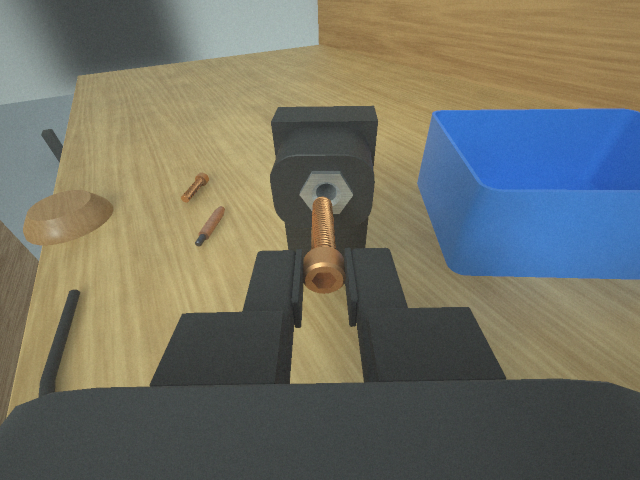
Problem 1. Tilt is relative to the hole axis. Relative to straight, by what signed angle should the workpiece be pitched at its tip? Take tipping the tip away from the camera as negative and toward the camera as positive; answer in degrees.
+5°
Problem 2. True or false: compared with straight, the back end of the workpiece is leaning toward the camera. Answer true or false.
true
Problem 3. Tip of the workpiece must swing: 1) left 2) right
2
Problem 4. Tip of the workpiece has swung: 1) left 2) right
1
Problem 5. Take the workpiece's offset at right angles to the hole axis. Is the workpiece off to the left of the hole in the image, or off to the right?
It's off to the left.
